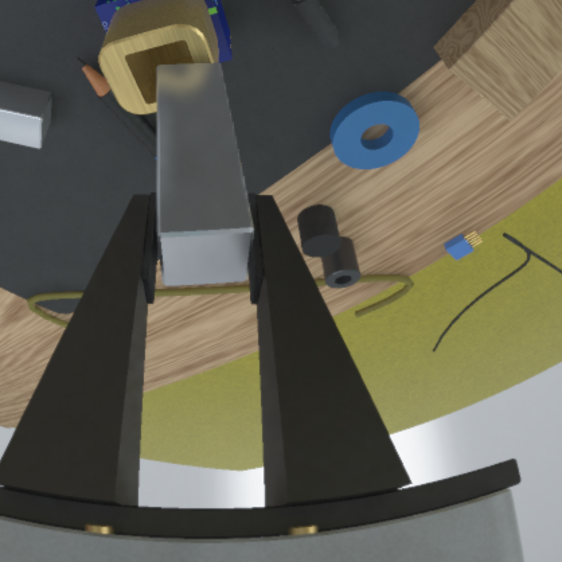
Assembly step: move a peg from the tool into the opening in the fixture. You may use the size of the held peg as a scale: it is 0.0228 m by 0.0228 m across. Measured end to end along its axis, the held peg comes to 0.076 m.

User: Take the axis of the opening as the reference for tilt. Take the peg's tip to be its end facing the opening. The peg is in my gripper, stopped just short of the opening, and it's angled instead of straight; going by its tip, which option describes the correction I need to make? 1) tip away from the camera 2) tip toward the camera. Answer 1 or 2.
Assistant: 2
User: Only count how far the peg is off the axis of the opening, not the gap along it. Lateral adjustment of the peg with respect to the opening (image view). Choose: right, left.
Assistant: Left
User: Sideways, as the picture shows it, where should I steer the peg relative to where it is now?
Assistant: Further left
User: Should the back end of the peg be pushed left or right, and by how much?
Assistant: Left, 4°
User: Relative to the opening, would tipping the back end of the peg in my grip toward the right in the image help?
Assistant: No
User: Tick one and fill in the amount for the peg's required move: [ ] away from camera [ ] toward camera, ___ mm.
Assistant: Toward camera, 4.2 mm
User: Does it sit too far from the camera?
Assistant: Yes.
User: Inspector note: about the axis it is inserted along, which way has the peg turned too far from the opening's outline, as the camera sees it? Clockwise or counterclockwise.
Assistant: clockwise
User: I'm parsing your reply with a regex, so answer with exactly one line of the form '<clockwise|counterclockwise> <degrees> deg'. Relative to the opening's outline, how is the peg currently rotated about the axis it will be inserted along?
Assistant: clockwise 17 deg
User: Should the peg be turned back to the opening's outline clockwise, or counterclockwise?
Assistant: counterclockwise
